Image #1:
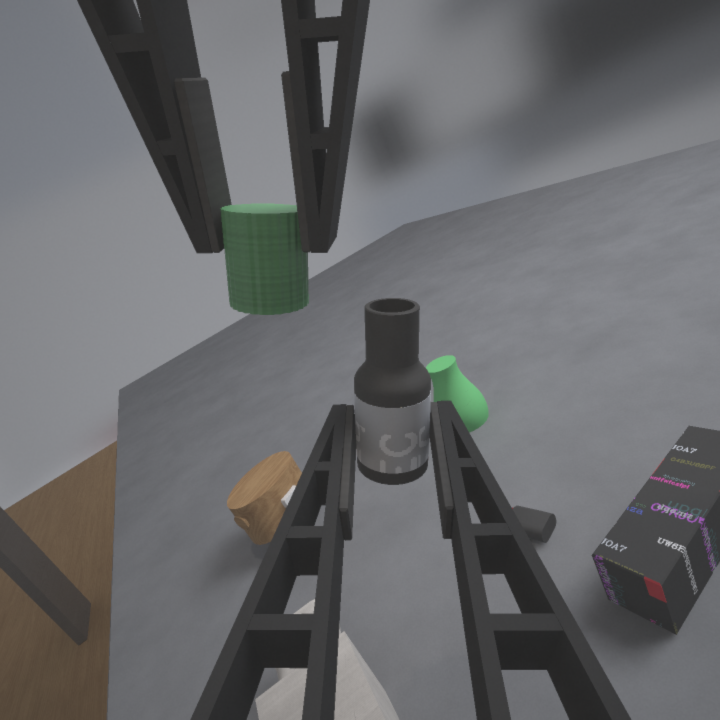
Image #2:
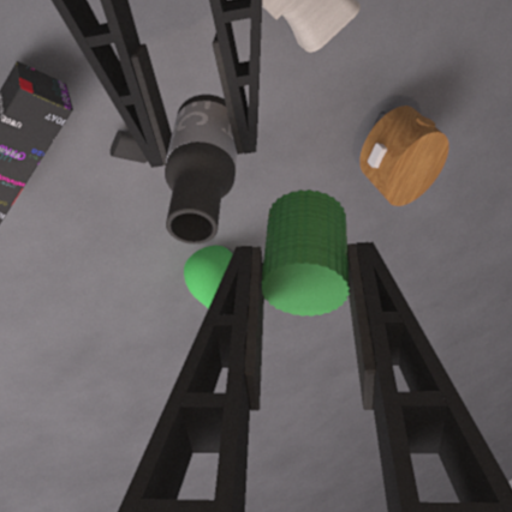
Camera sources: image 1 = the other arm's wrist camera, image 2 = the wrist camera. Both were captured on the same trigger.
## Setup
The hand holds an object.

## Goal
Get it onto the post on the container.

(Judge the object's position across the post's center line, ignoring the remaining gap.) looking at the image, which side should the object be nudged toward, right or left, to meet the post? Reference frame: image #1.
right
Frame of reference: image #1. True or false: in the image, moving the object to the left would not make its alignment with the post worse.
False
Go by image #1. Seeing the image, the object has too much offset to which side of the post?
The left
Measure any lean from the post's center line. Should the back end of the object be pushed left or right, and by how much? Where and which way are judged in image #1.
Left, 3°
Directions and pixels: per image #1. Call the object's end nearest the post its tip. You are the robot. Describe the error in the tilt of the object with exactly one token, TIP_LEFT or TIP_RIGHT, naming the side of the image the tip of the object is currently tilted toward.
TIP_LEFT
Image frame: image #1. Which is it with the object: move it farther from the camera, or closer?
Move it closer to the camera, 2.6 mm.
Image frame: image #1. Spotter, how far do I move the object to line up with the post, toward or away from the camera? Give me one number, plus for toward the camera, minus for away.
+2.6 mm
